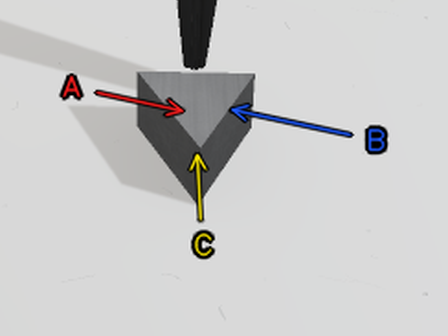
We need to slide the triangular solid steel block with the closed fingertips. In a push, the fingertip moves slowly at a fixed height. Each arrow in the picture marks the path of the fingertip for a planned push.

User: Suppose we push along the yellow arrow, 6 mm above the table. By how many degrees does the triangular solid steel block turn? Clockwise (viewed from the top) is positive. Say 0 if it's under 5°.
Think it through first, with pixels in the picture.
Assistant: The push goes from (200, 219) to (197, 154).
In the picture, it goes mostly up.
The center of mass is at (196, 123). Projected to the push's height, it's at (195, 136).
The push's line passes through the center of mass.
Pushing up, through the center of mass, slides it with almost no turn.
Answer: 0
